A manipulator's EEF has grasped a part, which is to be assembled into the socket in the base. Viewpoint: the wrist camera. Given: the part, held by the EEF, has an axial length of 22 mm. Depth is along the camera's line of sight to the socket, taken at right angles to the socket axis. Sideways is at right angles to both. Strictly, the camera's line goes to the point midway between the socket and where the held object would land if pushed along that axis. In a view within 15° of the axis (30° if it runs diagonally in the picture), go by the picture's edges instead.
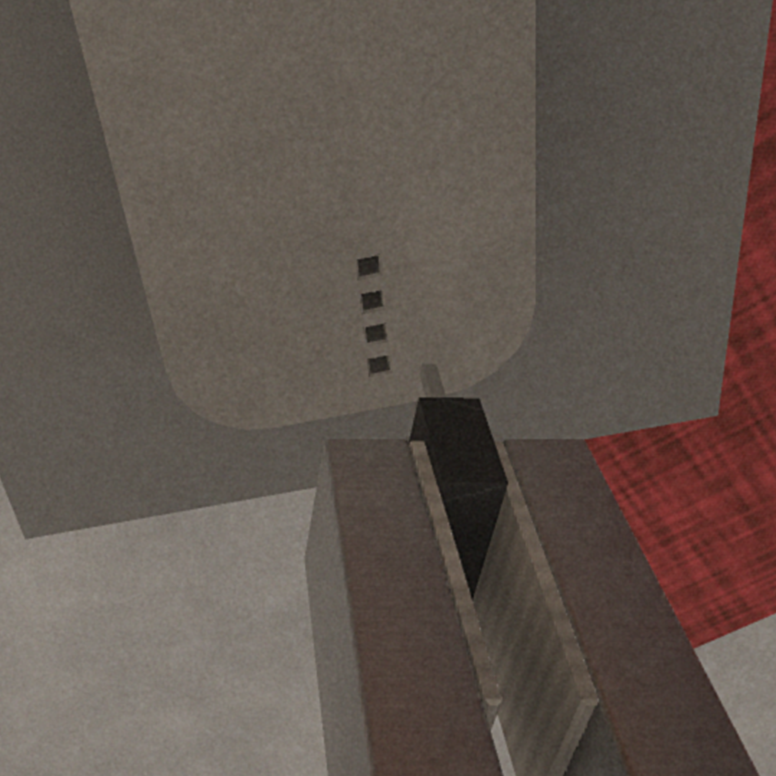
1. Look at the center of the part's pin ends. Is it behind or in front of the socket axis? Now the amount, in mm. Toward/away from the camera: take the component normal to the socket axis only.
in front, 0.2 mm
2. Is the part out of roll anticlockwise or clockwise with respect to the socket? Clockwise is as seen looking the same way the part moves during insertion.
clockwise
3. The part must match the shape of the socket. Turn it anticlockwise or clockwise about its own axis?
anticlockwise
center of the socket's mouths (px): [374, 318]
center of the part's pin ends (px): [415, 424]
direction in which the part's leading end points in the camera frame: [0.02, -0.68, 0.73]
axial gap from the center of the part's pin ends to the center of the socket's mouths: 21.6 mm
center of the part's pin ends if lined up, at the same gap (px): [406, 428]
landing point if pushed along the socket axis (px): [382, 314]
